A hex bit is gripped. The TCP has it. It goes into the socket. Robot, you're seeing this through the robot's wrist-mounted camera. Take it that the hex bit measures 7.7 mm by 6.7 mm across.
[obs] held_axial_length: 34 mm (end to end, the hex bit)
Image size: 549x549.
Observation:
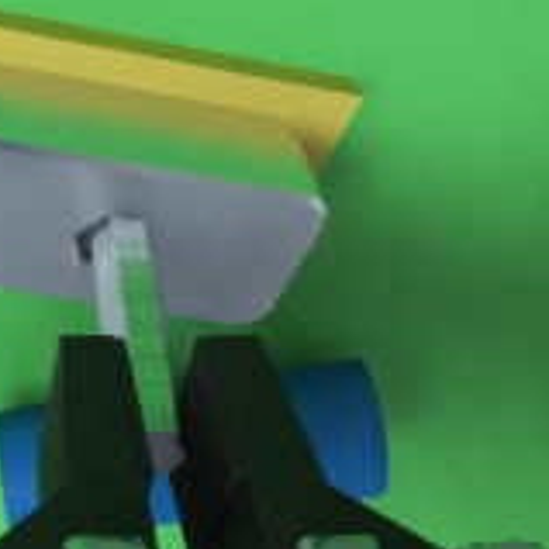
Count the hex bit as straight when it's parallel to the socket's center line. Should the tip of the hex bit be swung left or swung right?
It should be swung left.
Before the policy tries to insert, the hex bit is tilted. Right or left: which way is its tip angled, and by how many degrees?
Right, 3 degrees
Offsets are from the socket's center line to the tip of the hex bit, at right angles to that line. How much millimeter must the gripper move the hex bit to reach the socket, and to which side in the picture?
2 mm to the left
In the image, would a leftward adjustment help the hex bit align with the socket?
Yes
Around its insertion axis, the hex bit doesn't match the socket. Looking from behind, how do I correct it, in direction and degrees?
Clockwise by 11°
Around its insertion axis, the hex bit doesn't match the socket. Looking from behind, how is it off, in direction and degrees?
Counter-clockwise by 11°
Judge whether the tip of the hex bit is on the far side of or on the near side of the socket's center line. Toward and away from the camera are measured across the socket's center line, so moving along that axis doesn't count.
near side
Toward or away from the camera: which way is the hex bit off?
Toward the camera
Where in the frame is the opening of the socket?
x=107, y=247
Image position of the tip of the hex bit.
x=123, y=239
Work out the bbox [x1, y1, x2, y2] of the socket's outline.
[76, 224, 138, 270]
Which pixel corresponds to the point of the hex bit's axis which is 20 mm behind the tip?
x=139, y=356
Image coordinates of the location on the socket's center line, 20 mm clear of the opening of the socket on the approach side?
x=131, y=367
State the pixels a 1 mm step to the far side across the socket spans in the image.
6.0
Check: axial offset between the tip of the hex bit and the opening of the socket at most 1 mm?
yes
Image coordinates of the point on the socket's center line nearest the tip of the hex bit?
x=107, y=249
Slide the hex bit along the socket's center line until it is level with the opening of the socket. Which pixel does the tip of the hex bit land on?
x=122, y=237
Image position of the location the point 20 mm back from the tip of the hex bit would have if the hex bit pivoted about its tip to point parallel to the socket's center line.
x=149, y=359
